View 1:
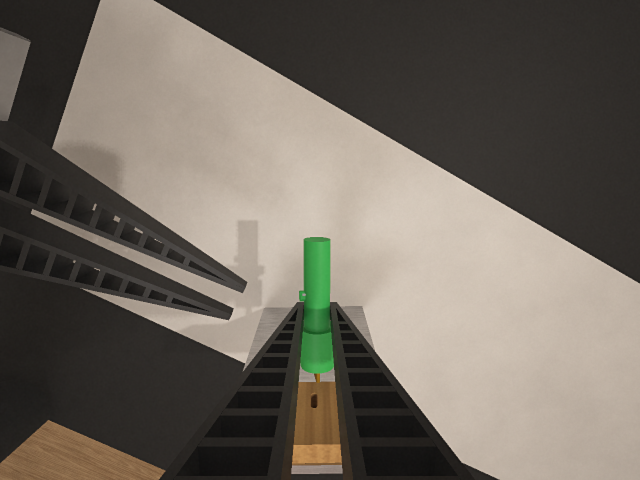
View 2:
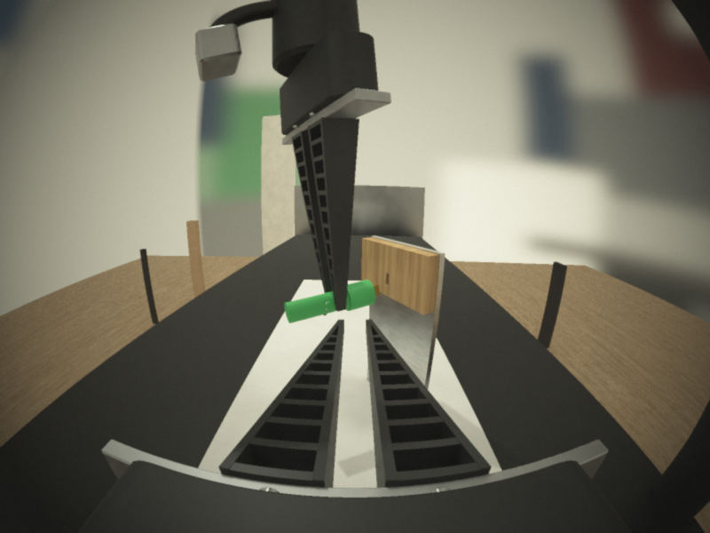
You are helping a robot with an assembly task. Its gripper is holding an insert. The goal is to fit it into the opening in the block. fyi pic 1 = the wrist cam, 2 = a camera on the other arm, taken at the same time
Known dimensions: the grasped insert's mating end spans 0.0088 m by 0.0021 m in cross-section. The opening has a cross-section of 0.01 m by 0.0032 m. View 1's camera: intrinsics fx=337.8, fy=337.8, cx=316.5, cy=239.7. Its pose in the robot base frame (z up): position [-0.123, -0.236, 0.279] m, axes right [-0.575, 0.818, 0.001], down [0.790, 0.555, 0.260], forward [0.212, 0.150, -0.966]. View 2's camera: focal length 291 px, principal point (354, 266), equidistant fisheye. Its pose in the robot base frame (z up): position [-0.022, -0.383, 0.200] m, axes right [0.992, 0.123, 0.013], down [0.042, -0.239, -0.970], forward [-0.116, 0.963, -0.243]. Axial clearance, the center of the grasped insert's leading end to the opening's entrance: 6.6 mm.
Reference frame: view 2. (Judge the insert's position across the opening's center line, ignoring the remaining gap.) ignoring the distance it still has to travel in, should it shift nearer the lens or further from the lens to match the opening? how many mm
nearer the lens, 4.2 mm

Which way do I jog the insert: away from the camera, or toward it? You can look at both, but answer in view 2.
toward

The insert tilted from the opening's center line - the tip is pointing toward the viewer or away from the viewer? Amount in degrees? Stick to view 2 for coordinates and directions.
Toward, 3°

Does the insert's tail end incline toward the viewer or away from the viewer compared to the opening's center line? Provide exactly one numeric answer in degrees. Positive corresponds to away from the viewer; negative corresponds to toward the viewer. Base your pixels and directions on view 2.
3

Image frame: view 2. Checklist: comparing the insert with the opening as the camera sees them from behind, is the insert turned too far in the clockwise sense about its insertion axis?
No

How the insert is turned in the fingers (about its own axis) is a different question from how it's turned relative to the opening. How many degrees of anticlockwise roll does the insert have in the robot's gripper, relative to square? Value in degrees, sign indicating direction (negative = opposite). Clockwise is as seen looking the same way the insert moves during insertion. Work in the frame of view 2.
10

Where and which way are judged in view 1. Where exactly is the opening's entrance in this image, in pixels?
(314, 400)

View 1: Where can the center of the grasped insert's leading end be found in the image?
(316, 378)

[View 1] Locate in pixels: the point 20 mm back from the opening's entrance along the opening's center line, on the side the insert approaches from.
(313, 365)

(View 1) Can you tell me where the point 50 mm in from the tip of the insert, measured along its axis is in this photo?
(316, 285)

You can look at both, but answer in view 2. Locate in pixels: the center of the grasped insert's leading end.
(378, 289)

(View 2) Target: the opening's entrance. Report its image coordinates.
(387, 279)

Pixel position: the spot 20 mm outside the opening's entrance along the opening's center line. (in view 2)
(365, 282)

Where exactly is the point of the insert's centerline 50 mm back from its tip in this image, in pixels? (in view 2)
(318, 305)

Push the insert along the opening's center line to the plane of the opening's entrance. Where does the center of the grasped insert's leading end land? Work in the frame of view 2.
(385, 288)

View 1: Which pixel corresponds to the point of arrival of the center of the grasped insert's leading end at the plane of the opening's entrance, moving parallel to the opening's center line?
(317, 389)
